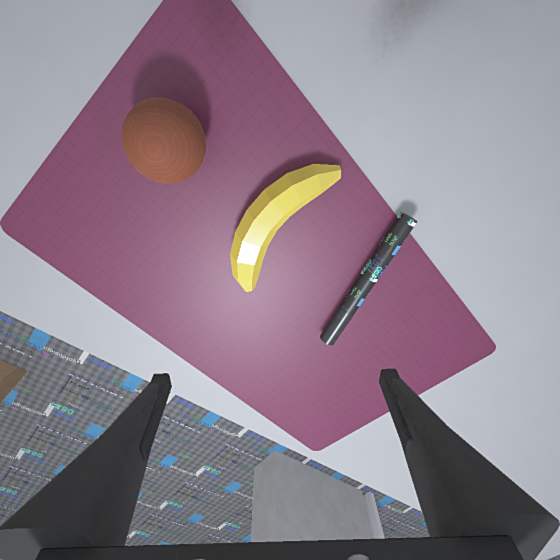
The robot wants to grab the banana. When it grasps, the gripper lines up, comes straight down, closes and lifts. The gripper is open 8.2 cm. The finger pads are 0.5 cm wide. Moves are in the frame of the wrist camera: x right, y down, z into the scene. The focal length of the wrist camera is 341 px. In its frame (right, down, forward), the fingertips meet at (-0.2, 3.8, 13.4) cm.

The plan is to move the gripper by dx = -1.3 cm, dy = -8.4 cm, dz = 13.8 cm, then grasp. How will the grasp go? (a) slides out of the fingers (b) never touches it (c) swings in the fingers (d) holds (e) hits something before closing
a
